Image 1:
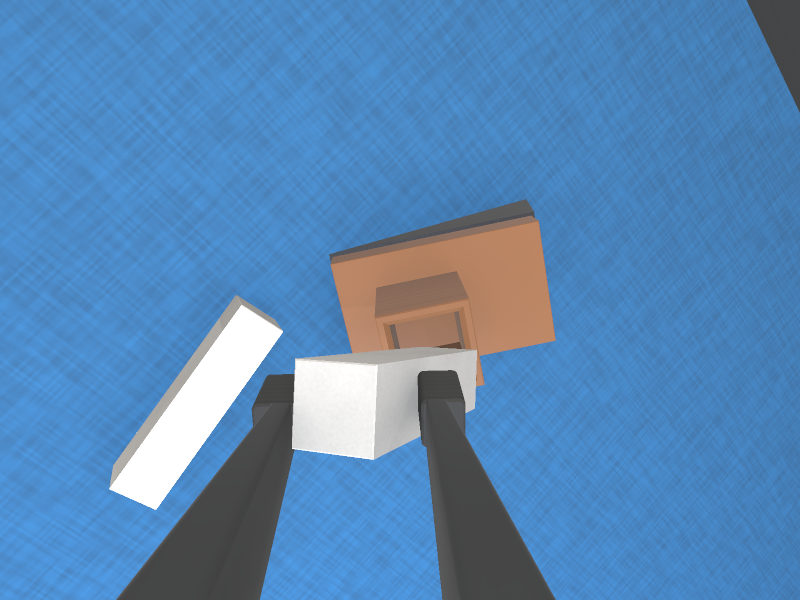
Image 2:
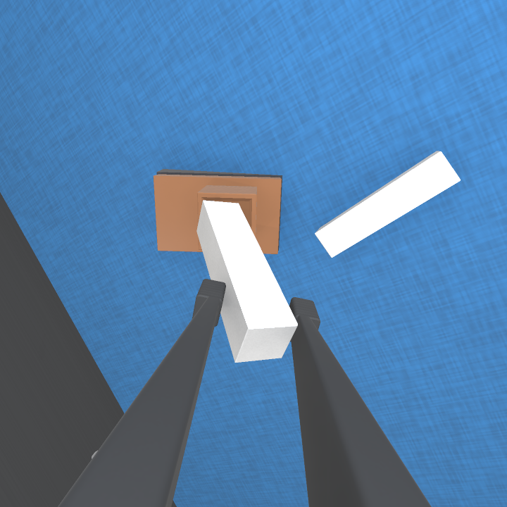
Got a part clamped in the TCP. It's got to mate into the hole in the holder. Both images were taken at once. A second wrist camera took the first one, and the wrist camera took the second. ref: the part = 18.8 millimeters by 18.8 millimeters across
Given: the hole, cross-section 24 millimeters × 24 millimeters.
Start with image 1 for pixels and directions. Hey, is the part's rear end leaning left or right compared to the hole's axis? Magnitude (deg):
left, 18 degrees
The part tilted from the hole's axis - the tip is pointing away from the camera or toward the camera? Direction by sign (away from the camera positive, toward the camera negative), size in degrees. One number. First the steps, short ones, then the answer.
Tip at (448, 376)
50 mm back along its center line: (391, 392)
If it were straight, that would be at (467, 458)
The difference has a component of 68.0 px toward the camera
At about 3.58 px/mm, that's 68.0 / 3.58 = 19.0 mm
Its rear end leans asin(19.0 / 50) = 22° that way, so its tip points away from the camera
Answer: 22
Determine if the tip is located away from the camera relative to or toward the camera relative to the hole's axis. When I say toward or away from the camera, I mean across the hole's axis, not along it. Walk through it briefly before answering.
Image 1: tip at (448, 376), hole at (430, 352)
Image 2: tip at (217, 217), hole at (226, 222)
Let g be the gap along the axis, d the offset away from image 1's camera, and s the offset to the right in image 1
s ≈ 4.0 mm
In image 1 it looks 9.0 mm out along the axis: 0.37 g + 0.93 d - 0.02 s = 9.0
In image 2 it looks -0.8 mm out along the axis: 0.23 g - 0.9 d + 0.37 s = -0.8
Solving: g = 11.1 mm, d = 5.4 mm
Answer: away
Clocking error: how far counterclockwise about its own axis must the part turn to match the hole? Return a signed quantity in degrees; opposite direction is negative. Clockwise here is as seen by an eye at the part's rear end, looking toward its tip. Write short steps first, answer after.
Across its tip, its midline runs from (447, 405) to (449, 348)
Matched to the hole, that would run from (452, 405) to (444, 348)
So it's rolled about 11° clockwise
Answer: 11
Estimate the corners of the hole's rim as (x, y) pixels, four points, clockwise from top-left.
(389, 326), (459, 312), (471, 376), (403, 390)
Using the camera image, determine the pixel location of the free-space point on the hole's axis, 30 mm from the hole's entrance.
(437, 389)
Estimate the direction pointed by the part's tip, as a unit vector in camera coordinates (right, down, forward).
[0.36, 0.04, 0.93]
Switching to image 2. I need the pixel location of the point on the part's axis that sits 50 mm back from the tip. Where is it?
(242, 282)
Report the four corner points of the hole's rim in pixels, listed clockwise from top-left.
(204, 200), (248, 201), (247, 244), (205, 242)
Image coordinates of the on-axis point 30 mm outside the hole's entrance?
(221, 236)
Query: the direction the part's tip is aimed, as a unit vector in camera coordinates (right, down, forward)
[-0.29, -0.63, 0.72]
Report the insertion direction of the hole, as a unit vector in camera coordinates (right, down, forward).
[0.01, -0.29, 0.96]
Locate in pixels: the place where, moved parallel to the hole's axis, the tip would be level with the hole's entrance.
(219, 213)
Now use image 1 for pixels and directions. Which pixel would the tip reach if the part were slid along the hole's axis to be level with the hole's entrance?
(445, 363)
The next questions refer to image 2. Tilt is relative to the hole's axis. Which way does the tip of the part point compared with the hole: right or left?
Left
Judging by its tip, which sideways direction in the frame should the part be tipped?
Right
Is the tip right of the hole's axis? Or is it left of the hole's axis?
left
